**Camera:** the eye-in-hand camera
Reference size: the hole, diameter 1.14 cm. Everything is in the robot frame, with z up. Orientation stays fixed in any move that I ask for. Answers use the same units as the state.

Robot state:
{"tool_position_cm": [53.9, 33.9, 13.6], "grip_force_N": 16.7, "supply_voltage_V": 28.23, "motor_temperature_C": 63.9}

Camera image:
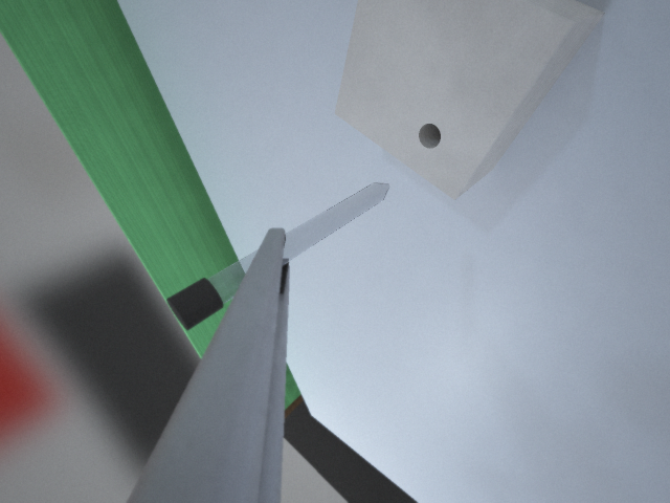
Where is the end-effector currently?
[53.9, 33.9, 13.6]
